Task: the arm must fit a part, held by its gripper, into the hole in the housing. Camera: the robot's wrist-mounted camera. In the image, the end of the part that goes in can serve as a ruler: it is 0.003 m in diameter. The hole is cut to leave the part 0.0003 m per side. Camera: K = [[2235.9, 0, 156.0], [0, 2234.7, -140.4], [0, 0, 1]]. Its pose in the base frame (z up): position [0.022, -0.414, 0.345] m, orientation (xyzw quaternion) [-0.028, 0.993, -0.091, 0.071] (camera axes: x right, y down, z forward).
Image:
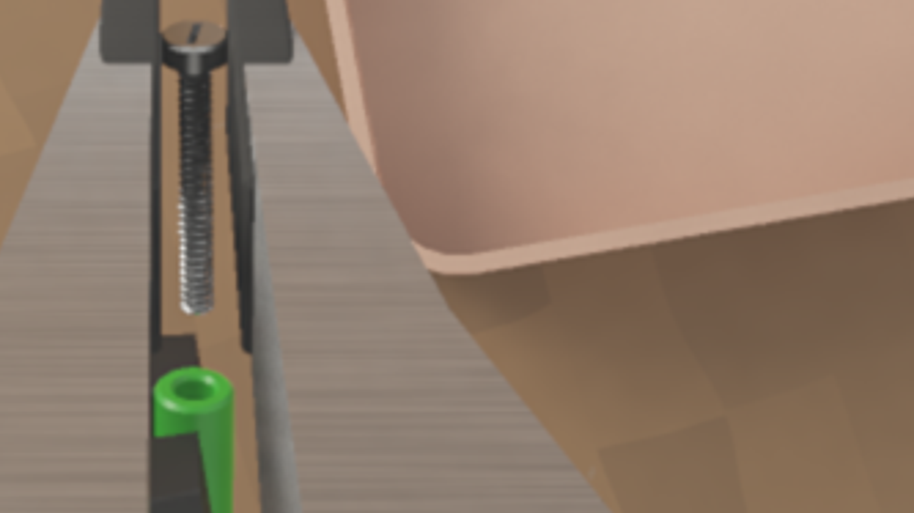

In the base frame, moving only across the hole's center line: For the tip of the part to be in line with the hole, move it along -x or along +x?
+x
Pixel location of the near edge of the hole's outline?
x=194, y=398
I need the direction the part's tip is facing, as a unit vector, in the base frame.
[0.00, 0.85, -0.53]
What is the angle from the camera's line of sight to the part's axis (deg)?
57 deg
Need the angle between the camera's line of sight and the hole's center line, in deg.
58 deg
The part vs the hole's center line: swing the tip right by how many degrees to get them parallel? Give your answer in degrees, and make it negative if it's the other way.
-1
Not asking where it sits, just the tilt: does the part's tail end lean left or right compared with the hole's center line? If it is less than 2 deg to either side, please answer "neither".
neither
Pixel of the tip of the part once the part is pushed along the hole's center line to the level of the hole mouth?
x=197, y=424
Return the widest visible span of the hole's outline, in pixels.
41 px
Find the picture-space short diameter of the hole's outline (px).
22 px
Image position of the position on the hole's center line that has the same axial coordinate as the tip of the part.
x=194, y=271
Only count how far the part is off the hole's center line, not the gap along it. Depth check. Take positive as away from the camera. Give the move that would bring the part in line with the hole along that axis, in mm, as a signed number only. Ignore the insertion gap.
+5.9
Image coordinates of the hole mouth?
x=194, y=387
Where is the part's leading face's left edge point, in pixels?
x=180, y=306
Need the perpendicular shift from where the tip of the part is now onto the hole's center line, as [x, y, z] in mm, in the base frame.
[1.1, -2.9, -5.1]
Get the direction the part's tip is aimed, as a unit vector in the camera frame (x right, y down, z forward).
[0.02, 0.93, 0.37]
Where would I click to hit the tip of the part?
x=197, y=306
